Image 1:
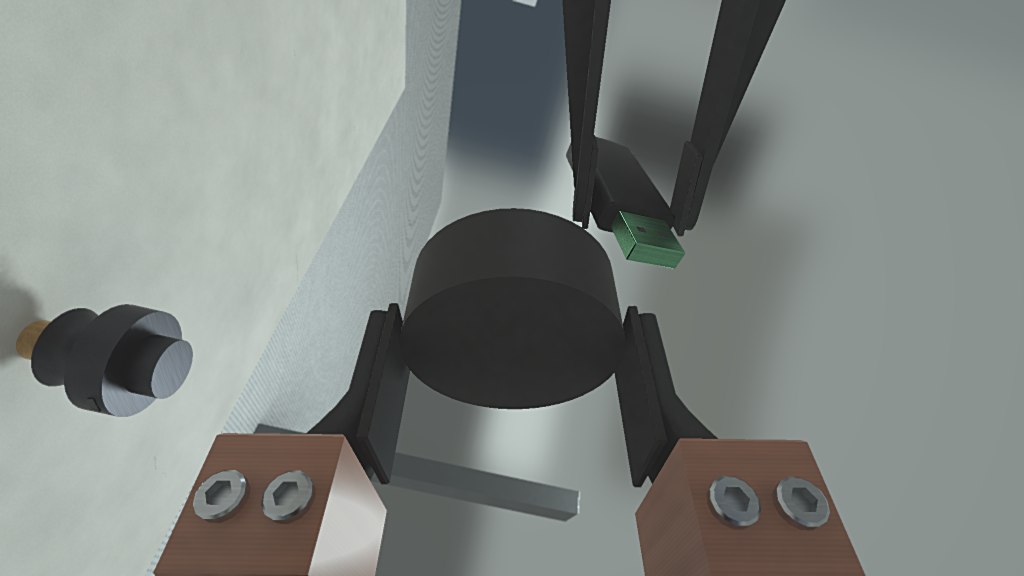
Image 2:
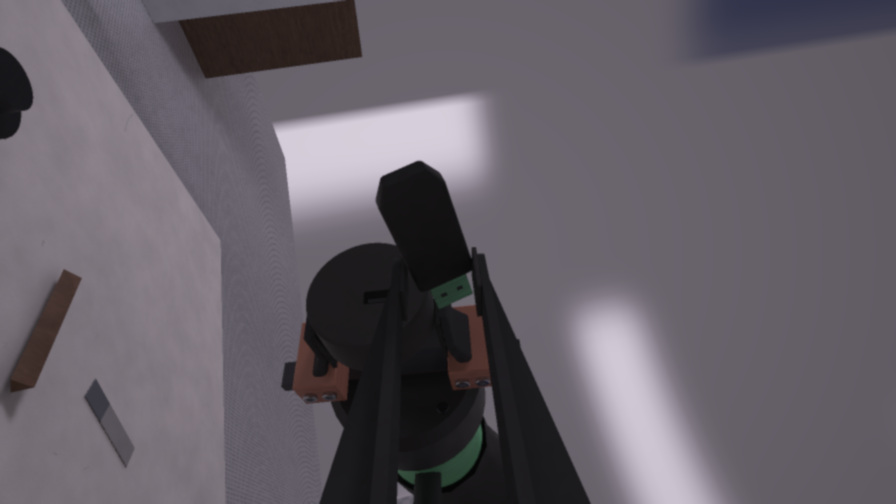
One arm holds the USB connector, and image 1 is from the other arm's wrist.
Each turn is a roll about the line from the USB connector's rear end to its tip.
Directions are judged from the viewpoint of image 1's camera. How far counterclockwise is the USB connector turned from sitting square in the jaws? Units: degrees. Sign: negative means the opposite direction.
-17
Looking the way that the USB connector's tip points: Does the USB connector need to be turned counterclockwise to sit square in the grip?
No
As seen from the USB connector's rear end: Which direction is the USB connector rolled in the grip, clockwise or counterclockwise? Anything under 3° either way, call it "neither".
Counterclockwise
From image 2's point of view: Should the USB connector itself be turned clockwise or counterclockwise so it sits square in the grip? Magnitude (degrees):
17° clockwise
